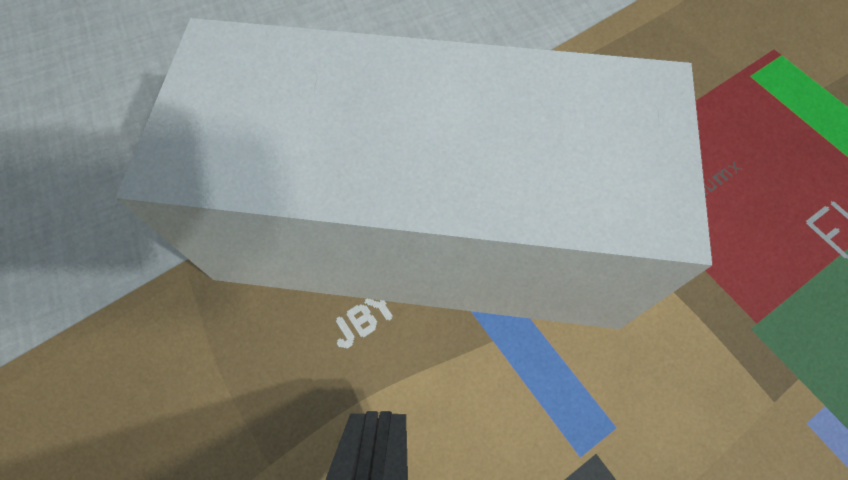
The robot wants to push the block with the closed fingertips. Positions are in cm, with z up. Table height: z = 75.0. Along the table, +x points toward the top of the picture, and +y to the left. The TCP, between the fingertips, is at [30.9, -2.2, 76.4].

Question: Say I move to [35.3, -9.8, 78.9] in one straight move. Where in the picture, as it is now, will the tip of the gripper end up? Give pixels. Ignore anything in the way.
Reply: [779, 173]

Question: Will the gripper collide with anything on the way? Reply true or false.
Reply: true

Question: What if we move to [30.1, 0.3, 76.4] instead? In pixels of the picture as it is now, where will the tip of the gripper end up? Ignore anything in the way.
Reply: [254, 475]

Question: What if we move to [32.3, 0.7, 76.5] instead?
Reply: [246, 358]

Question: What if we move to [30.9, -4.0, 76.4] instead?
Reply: [471, 429]
